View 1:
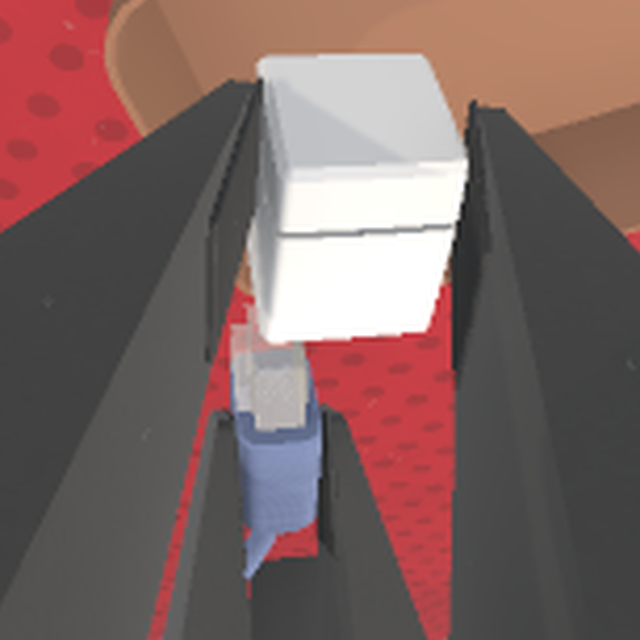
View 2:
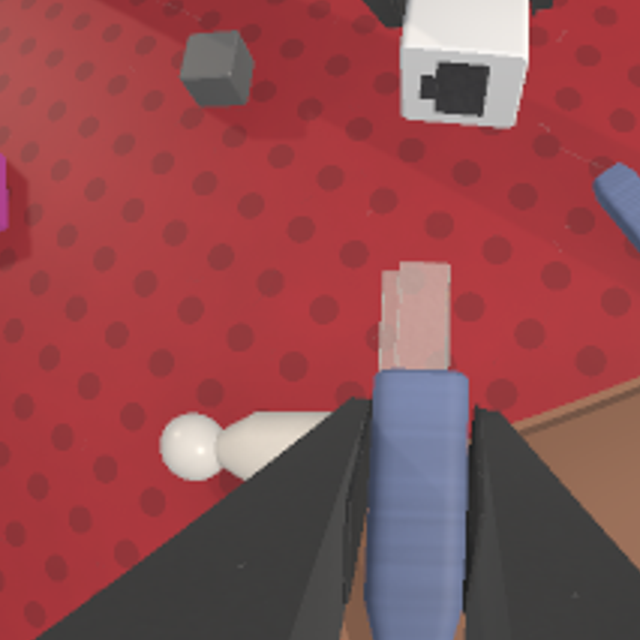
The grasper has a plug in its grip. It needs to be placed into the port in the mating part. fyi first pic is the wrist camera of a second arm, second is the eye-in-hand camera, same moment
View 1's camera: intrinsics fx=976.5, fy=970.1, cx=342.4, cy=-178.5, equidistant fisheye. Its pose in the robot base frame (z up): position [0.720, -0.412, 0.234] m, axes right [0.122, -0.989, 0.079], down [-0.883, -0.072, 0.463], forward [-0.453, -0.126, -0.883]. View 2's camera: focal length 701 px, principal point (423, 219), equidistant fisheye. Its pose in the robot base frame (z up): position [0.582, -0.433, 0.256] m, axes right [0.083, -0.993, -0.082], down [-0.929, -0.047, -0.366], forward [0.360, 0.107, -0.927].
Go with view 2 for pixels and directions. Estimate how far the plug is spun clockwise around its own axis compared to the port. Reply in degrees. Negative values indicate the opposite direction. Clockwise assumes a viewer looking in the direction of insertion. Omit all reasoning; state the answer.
0.0

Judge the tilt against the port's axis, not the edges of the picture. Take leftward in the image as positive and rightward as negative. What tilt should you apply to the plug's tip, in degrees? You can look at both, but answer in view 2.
-3.4°

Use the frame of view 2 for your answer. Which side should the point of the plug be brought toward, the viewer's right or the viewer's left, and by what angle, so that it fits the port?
The viewer's right, 3.4°

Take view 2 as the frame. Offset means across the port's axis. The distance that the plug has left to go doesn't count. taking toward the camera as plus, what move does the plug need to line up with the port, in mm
+10.4 mm

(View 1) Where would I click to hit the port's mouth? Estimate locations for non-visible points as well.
(332, 275)

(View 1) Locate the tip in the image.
(276, 335)

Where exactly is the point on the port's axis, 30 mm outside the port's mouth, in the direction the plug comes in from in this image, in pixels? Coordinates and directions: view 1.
(306, 420)

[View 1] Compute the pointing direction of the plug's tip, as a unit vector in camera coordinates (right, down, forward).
[0.06, -0.92, -0.39]

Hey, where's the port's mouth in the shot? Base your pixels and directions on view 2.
(461, 90)

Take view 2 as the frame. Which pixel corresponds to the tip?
(424, 277)

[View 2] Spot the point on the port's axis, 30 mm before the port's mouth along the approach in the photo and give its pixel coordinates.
(445, 291)

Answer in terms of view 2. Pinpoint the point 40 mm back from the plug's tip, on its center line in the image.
(414, 576)

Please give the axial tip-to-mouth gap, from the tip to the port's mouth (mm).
24.5 mm

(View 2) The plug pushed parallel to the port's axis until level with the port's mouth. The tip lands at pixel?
(438, 128)

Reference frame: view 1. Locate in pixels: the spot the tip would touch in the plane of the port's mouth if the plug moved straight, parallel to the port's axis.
(291, 208)

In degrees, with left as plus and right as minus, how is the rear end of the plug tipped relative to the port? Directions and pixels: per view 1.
-3.3°
